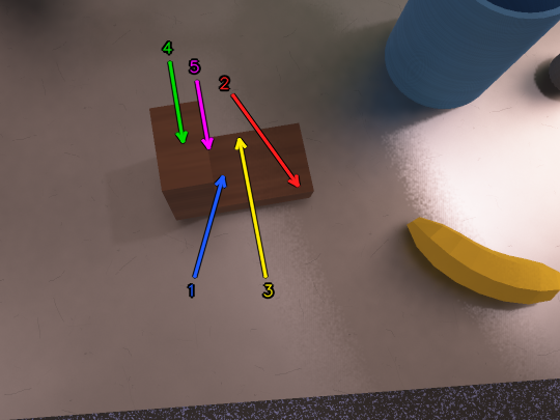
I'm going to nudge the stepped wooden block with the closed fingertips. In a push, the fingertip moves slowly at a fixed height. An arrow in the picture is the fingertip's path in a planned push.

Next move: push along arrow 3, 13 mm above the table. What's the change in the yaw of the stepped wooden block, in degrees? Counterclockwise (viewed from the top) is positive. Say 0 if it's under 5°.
56
